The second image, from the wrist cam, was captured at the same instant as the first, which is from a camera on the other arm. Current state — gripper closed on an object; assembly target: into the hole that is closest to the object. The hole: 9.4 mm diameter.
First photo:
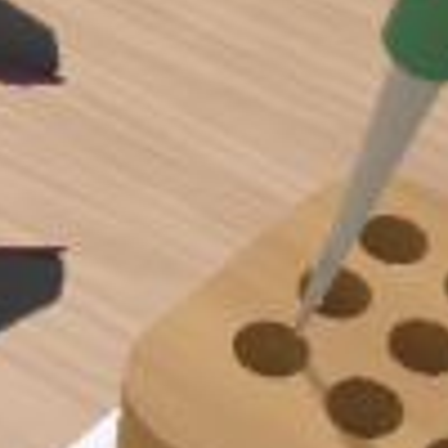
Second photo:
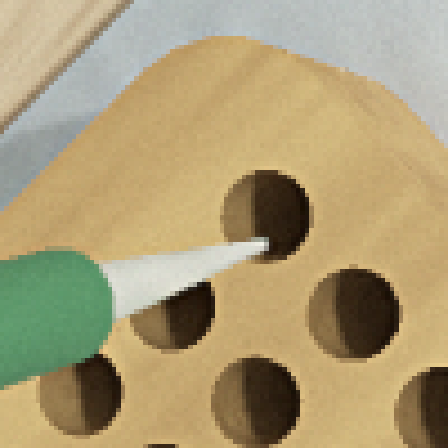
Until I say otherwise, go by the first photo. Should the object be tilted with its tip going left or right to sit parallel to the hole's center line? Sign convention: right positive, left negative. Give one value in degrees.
8.3
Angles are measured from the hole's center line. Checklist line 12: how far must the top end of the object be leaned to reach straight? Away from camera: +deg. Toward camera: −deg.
4.5°
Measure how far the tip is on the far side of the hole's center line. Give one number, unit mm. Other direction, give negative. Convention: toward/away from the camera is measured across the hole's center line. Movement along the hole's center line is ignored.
1.1
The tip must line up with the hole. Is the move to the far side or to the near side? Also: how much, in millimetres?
near side, 1.1 mm
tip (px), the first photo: (297, 332)
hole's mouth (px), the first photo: (271, 349)
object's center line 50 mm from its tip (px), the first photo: (441, 18)
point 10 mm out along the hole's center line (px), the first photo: (283, 288)
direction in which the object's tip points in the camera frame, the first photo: [-0.25, 0.65, 0.72]
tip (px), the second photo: (261, 245)
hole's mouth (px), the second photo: (265, 216)
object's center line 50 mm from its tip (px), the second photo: (41, 312)
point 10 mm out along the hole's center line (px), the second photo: (241, 215)
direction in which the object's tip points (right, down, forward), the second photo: [0.50, -0.21, 0.84]
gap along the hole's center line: 2.4 mm
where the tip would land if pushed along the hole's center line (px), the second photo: (267, 245)
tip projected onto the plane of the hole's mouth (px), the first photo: (294, 346)
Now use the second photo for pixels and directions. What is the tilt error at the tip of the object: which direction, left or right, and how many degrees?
Right, 7.0°
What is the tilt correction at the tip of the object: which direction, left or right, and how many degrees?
Left, 7.0°
